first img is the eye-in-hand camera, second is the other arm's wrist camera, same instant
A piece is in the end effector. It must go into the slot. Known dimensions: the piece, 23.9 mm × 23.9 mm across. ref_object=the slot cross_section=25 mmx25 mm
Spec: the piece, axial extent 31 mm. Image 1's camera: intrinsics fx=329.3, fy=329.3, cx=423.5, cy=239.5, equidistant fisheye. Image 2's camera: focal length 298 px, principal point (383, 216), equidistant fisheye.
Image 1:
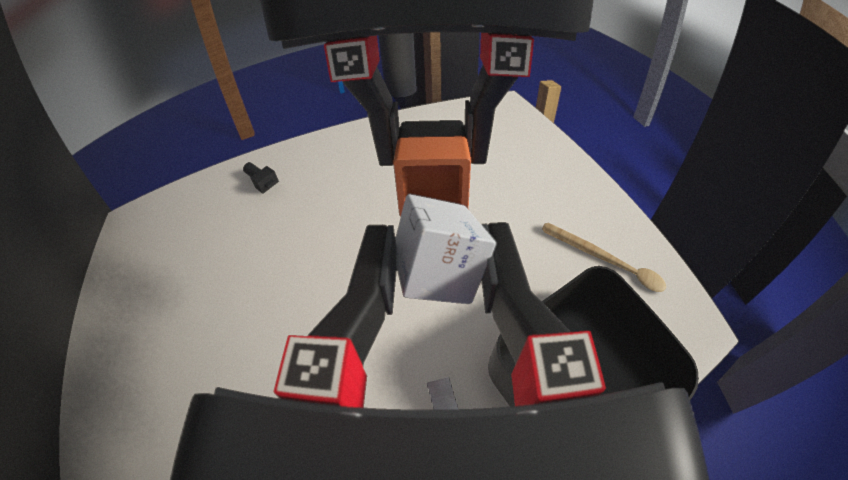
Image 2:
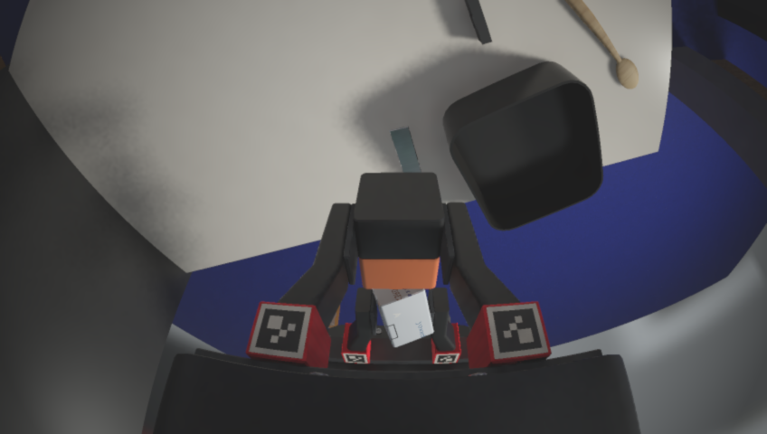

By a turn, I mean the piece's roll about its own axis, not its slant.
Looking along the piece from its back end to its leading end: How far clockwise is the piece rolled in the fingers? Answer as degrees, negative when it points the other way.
17.4
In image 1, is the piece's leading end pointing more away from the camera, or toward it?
away
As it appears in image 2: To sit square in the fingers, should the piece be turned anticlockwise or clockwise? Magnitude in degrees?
clockwise, 17.4°
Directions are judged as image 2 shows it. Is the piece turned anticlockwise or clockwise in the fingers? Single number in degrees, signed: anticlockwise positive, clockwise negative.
17.4
